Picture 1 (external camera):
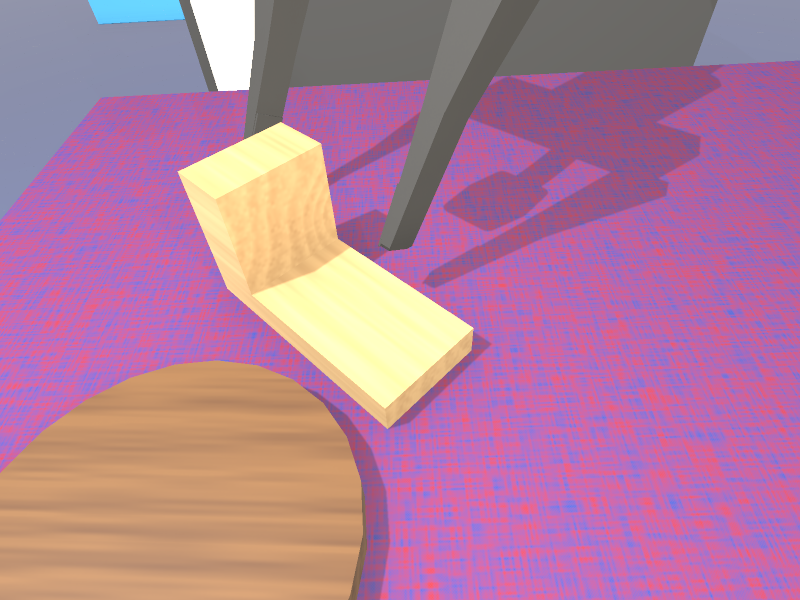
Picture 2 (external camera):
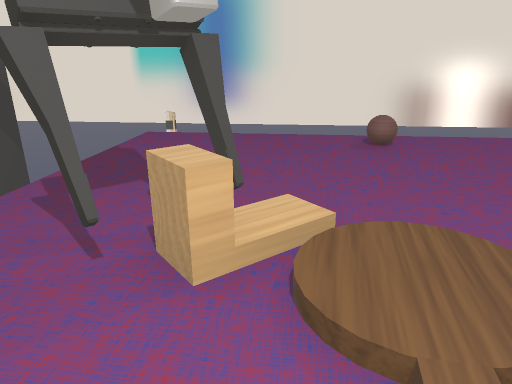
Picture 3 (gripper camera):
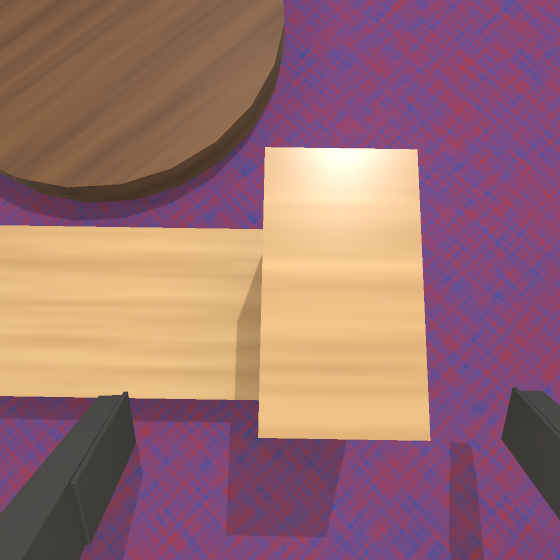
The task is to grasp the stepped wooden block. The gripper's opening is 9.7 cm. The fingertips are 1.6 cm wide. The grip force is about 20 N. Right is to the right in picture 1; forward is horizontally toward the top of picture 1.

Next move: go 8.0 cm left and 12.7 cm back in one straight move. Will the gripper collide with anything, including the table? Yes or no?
No
